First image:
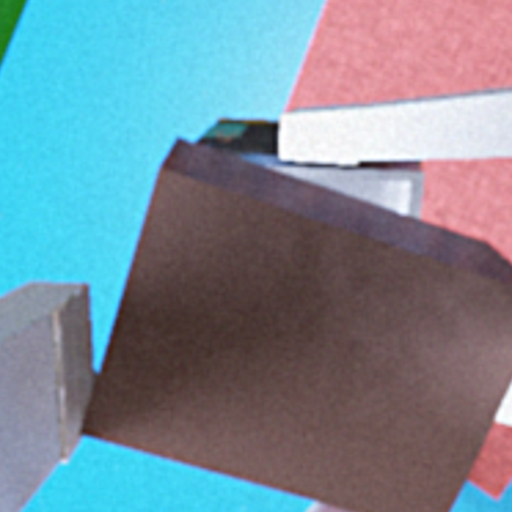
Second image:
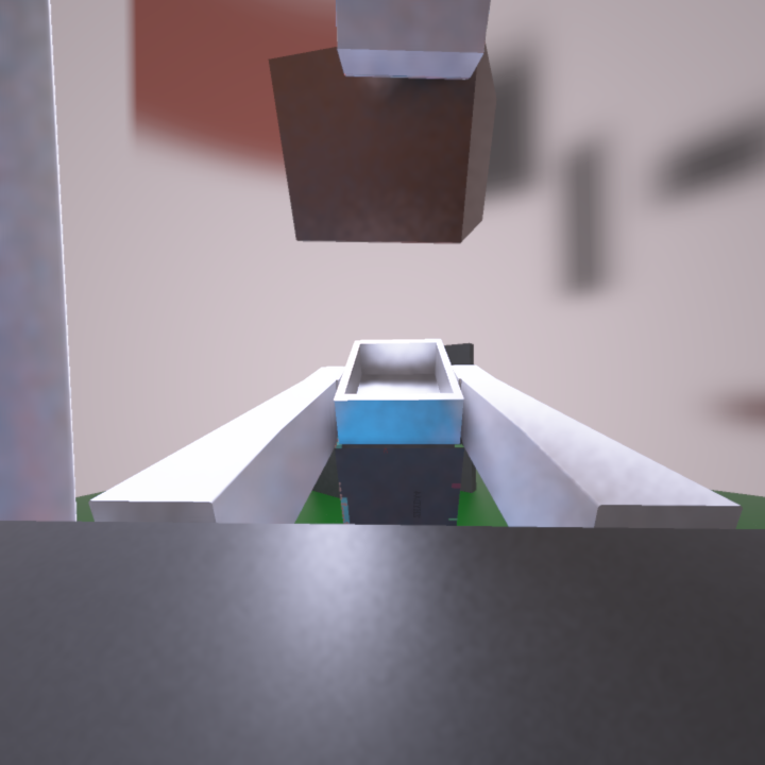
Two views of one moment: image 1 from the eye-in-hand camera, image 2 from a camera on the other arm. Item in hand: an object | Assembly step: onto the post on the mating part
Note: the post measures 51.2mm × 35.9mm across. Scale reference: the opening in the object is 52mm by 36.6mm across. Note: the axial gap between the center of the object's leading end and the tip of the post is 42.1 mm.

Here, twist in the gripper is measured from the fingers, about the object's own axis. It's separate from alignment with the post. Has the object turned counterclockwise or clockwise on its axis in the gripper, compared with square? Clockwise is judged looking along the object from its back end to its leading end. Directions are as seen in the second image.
Clockwise

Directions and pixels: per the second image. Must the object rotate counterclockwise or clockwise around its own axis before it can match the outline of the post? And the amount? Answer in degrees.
Counterclockwise, 17°

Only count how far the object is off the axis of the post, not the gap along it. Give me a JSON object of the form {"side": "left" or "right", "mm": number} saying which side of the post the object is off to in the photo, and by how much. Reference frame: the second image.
{"side": "right", "mm": 3}

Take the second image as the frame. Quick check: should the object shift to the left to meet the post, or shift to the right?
It should shift to the left.

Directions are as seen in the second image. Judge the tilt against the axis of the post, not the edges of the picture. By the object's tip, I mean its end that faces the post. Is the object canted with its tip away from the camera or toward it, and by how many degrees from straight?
Tip away from the camera, 5°

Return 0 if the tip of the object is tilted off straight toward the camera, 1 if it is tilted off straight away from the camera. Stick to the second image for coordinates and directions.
1

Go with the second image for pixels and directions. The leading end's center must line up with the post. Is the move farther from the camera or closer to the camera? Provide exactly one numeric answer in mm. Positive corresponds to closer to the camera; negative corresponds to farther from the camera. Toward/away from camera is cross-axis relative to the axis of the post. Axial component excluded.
0
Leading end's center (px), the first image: (296, 297)
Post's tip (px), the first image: (300, 249)
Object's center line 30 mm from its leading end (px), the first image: (310, 363)
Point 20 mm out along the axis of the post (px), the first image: (298, 275)
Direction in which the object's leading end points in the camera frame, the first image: [-0.03, -0.35, 0.94]
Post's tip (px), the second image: (398, 363)
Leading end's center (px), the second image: (405, 229)
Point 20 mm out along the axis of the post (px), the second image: (397, 306)
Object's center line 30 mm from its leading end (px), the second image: (406, 93)
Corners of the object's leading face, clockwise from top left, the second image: (296, 241), (375, 221), (482, 221), (461, 244)
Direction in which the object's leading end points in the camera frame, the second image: [0.03, 0.86, 0.51]
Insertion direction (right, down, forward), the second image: [0.03, 0.90, 0.44]
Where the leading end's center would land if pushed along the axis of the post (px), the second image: (405, 363)
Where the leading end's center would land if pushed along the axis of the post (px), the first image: (301, 238)
